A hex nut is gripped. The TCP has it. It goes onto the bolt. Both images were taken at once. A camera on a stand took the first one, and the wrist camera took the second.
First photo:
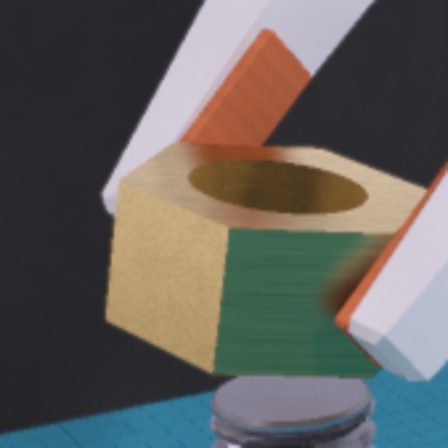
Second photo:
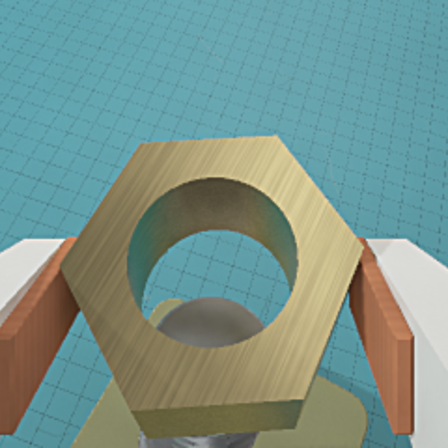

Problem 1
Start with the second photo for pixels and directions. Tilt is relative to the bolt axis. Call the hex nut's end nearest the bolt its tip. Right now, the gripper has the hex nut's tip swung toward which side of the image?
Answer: Right

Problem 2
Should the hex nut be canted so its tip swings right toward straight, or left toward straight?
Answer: Left

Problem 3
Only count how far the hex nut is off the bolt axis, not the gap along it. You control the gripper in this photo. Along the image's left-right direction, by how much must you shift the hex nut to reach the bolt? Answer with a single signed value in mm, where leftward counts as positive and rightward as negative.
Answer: -1.3 mm

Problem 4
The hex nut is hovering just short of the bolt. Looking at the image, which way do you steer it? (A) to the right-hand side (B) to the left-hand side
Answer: A

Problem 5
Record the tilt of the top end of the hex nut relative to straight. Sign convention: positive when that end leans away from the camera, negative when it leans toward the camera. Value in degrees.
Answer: -8°

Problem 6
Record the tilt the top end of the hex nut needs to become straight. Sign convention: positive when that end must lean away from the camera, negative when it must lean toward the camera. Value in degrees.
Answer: 8°

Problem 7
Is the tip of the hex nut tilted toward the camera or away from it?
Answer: away

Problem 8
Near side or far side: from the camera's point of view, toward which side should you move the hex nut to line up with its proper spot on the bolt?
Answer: Near side

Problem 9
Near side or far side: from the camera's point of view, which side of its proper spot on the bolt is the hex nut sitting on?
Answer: Far side
